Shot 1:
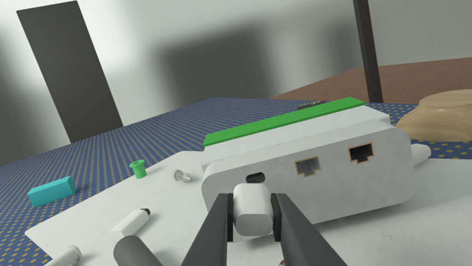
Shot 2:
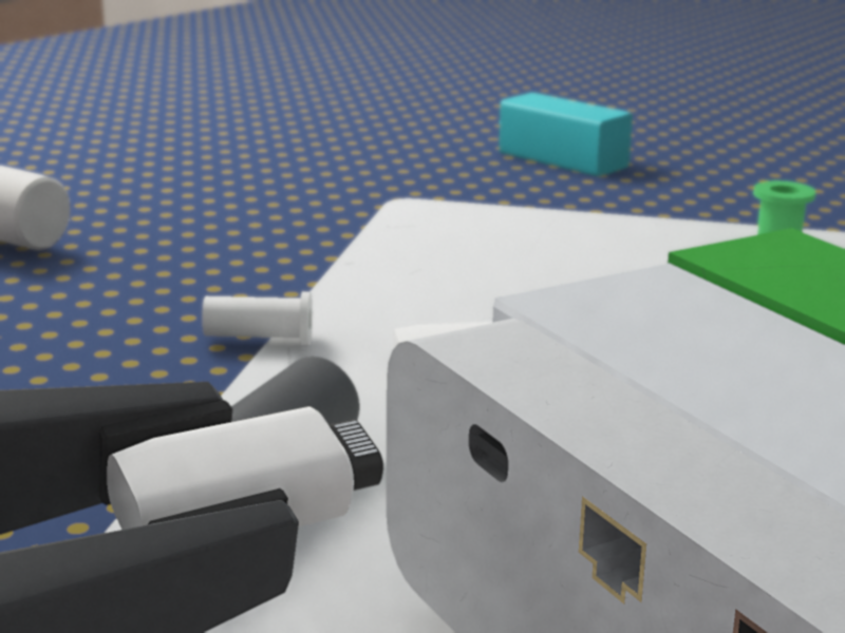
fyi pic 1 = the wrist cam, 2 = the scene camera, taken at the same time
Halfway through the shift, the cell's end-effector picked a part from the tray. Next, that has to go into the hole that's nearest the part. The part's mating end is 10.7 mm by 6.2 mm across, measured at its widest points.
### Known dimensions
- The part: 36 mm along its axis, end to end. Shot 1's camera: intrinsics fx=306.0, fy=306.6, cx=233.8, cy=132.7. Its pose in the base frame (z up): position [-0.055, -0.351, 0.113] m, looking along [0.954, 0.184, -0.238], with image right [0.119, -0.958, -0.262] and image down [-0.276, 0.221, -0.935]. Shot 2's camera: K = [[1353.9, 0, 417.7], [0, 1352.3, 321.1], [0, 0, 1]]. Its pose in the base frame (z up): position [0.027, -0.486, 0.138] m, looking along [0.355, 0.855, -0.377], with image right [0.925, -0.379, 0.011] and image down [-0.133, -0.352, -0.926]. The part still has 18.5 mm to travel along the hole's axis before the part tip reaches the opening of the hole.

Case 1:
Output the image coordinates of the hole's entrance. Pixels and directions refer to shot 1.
(255, 178)

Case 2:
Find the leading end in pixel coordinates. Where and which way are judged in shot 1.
(250, 188)

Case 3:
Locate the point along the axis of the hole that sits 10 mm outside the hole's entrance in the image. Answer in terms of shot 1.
(256, 186)

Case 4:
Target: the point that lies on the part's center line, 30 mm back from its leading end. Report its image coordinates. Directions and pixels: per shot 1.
(253, 217)

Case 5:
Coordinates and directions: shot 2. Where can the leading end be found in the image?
(367, 451)

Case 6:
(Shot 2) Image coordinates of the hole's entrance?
(488, 452)

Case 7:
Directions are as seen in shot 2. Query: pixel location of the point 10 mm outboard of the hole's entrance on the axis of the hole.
(429, 468)

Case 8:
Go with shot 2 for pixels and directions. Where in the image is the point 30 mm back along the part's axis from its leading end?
(166, 496)

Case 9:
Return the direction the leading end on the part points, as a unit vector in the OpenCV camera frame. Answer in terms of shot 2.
[0.87, -0.15, 0.47]

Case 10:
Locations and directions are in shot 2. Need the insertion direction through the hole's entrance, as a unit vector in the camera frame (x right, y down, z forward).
[0.87, -0.18, 0.46]

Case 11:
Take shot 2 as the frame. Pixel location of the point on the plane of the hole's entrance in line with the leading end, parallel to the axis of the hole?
(477, 424)

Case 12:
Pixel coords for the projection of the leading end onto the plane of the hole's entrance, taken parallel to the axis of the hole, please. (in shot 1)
(248, 174)

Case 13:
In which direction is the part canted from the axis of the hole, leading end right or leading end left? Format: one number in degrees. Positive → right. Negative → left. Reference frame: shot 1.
0

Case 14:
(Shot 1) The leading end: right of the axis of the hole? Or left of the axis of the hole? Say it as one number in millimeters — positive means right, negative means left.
-3.6

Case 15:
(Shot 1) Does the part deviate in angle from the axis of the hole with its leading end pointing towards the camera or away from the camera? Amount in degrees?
away, 1°

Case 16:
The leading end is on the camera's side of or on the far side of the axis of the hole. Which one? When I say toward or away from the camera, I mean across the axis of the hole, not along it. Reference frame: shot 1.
camera's side

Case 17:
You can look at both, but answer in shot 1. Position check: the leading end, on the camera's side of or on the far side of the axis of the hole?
camera's side

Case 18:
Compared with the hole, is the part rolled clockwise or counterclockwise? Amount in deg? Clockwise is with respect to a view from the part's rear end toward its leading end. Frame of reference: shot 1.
clockwise, 15°

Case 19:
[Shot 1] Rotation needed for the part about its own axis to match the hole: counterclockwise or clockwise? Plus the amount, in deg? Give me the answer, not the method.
counterclockwise, 15°
